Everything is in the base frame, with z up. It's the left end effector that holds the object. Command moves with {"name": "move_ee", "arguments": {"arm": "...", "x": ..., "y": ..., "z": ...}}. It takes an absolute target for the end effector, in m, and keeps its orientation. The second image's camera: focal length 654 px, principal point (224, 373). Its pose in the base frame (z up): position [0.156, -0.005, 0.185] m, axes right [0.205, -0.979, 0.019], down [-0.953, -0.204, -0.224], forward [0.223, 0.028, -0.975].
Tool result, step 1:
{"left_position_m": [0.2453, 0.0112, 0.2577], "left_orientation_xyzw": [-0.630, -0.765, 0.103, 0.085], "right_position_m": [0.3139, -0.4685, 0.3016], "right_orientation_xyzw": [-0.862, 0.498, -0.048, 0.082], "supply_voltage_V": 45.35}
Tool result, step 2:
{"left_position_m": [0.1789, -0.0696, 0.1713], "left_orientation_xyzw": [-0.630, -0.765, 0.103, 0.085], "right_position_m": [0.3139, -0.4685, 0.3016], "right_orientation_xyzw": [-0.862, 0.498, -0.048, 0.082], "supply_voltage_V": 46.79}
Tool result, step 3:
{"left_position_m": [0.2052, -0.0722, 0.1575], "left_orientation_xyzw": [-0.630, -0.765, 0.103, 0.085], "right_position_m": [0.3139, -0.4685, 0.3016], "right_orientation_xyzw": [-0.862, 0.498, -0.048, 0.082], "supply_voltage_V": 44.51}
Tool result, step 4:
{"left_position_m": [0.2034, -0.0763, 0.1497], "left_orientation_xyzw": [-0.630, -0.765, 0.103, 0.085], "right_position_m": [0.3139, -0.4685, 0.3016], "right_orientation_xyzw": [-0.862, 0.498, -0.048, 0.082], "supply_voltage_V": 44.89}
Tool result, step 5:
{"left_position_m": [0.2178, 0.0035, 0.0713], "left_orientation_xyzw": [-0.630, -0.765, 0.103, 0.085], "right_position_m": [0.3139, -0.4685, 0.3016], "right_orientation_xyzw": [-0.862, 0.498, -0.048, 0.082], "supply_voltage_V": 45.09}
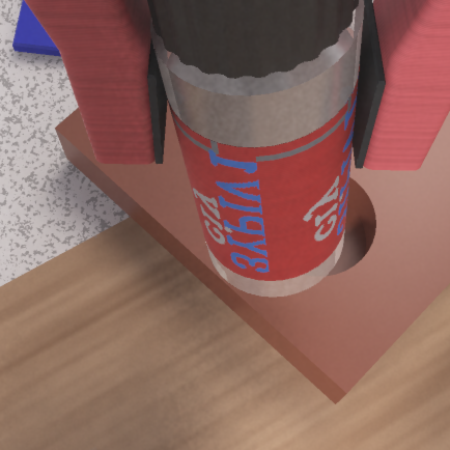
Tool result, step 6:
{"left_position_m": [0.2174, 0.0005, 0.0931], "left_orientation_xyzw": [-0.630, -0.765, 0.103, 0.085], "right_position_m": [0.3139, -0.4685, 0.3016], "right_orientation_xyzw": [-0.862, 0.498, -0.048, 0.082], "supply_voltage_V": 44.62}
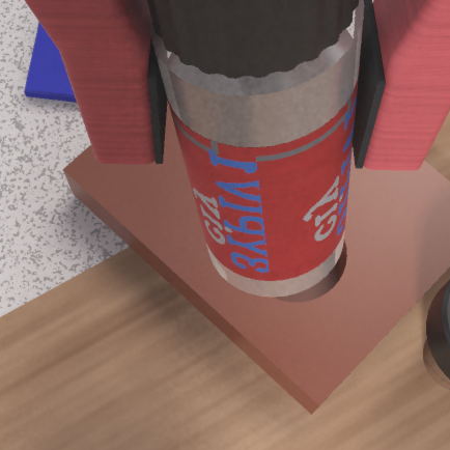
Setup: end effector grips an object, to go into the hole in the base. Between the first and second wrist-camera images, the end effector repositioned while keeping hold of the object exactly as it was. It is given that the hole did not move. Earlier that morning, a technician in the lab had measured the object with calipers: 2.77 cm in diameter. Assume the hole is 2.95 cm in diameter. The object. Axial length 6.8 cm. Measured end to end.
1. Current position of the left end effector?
[0.2174, 0.0005, 0.0931]
